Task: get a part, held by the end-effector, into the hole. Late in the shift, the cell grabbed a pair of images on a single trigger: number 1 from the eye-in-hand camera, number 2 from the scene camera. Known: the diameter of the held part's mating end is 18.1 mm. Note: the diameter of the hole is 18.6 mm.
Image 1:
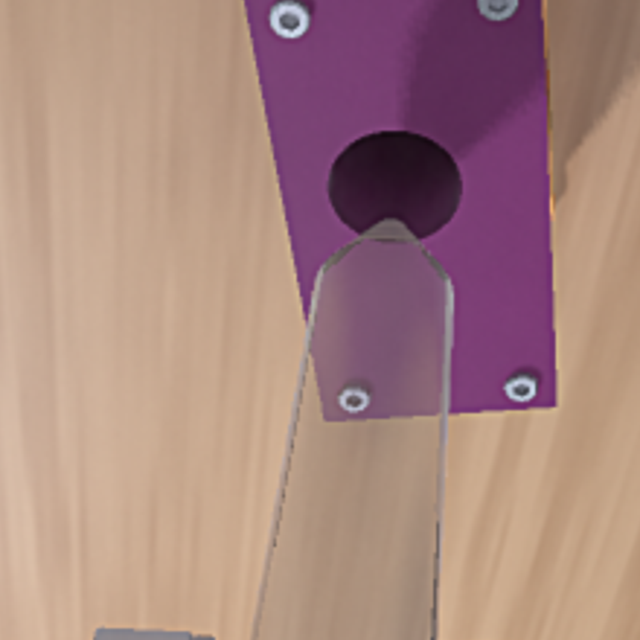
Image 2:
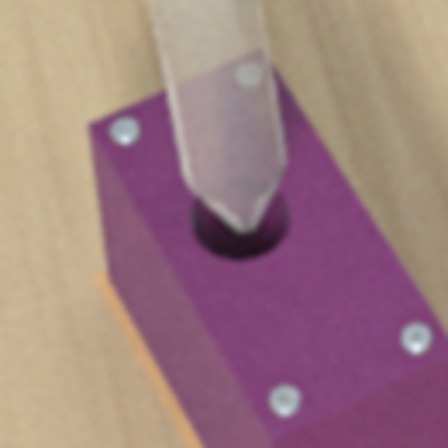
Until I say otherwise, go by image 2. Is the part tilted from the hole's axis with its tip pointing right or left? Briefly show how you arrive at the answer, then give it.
Tip at (244, 220)
50 mm back along its center line: (211, 37)
If it were straight, that would be at (231, 52)
The difference has a component of 18.2 px left
At about 5.92 px/mm, that's 18.2 / 5.92 = 3.1 mm
Its rear end leans asin(3.1 / 50) = 4° that way, so its tip points right
Final answer: right
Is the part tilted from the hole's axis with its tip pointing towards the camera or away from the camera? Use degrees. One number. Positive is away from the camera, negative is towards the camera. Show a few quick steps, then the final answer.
Tip at (244, 220)
50 mm back along its center line: (211, 37)
If it were straight, that would be at (231, 52)
The difference has a component of 17.5 px away from the camera
At about 4.76 px/mm, that's 17.5 / 4.76 = 3.7 mm
Its rear end leans asin(3.7 / 50) = 4° that way, so its tip points towards the camera
Final answer: -4
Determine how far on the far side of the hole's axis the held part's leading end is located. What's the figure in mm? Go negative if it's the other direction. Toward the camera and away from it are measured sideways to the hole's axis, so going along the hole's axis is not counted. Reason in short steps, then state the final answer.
Image 2: tip at (244, 220), hole at (240, 218)
Image 1: tip at (390, 233), hole at (394, 188)
Let g be the gap along the axis, d the offset away from image 2's camera, and s the offset to the right in image 2
s ≈ 0.7 mm
In image 2 it looks -0.6 mm out along the axis: 0.56 g + 0.83 d = -0.6
In image 1 it looks 6.0 mm out along the axis: 0.56 g - 0.8 d + 0.22 s = 6.0
Solving: g = 4.8 mm, d = -4.0 mm
Final answer: -4.0
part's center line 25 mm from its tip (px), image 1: (379, 337)
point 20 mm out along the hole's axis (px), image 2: (235, 154)
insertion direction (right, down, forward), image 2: [0.06, 0.70, 0.71]
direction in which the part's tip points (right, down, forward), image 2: [0.13, 0.75, 0.65]
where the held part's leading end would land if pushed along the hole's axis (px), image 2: (246, 236)
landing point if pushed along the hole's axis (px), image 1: (391, 212)
